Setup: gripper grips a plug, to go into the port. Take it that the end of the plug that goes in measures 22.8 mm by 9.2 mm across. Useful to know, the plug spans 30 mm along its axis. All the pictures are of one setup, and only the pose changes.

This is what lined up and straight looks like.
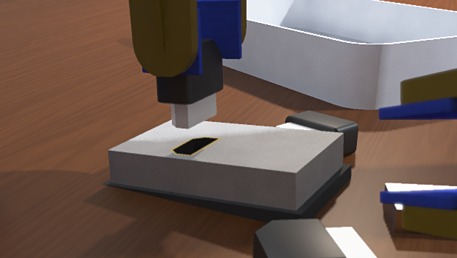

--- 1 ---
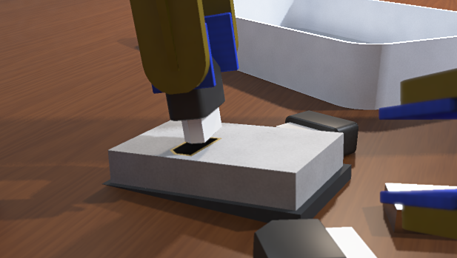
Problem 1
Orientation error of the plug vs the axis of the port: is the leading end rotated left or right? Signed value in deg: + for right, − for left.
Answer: +6.4

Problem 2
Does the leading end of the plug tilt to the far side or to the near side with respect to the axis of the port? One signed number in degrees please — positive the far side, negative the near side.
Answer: -2.3

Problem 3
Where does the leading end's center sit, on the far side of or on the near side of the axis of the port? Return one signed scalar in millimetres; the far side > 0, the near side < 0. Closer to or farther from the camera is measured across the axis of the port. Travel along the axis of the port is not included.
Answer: +2
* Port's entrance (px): x=193, y=145

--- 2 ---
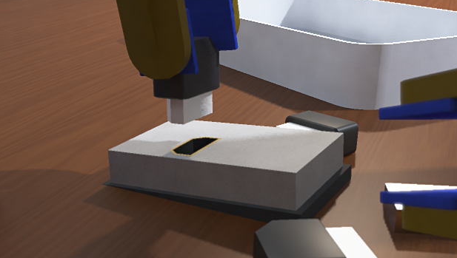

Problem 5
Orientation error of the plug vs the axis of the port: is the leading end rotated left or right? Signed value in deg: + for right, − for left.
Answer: -1.5

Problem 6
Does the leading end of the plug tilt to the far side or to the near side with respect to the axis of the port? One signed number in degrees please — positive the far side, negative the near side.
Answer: -2.2

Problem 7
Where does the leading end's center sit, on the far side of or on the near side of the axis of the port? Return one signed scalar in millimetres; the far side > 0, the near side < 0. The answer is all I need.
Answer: +1
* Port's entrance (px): x=193, y=145

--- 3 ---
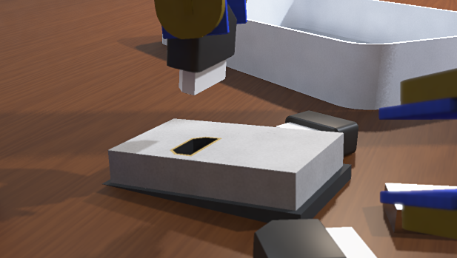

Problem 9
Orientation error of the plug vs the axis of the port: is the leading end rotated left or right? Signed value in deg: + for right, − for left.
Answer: -4.9

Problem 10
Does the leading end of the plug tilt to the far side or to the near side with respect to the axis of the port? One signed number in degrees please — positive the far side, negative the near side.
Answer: +9.0

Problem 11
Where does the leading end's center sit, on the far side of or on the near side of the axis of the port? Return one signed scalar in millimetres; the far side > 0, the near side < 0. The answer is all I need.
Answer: +6
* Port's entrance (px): x=193, y=145

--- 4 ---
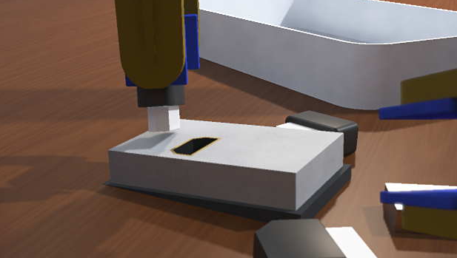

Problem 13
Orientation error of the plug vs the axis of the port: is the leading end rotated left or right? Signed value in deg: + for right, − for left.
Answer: +0.1

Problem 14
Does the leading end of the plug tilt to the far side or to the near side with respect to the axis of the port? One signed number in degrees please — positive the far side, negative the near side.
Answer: -13.1

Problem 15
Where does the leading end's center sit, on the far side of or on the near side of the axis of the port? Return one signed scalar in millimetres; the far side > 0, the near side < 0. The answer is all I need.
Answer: +12
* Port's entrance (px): x=193, y=145

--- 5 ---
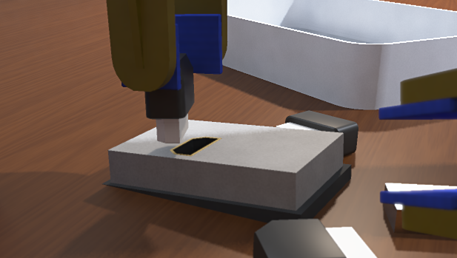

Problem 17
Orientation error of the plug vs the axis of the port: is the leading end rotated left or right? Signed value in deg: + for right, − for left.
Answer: -0.5

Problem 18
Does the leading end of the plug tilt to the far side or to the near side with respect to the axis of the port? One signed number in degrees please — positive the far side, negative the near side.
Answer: -0.9

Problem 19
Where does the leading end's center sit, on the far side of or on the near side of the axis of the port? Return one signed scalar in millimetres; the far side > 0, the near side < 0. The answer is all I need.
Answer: -3
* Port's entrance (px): x=193, y=145

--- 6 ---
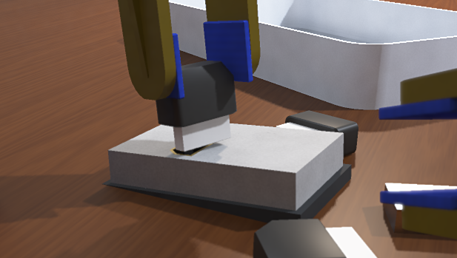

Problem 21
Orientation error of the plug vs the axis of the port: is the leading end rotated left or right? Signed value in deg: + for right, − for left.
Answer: +3.3

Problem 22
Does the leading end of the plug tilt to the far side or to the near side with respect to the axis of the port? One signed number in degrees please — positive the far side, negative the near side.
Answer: -2.5

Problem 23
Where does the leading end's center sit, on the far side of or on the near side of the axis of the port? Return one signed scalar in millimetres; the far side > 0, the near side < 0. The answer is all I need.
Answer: -4
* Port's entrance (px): x=193, y=145

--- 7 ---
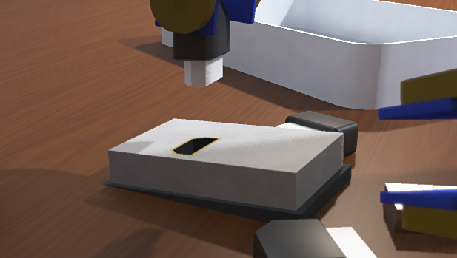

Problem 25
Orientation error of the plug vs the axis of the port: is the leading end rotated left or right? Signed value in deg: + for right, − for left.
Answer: -1.7

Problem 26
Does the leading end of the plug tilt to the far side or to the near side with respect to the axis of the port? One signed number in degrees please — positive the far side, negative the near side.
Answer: -2.2

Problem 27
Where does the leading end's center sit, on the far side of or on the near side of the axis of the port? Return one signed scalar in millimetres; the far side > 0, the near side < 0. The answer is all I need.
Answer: +4
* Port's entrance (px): x=193, y=145
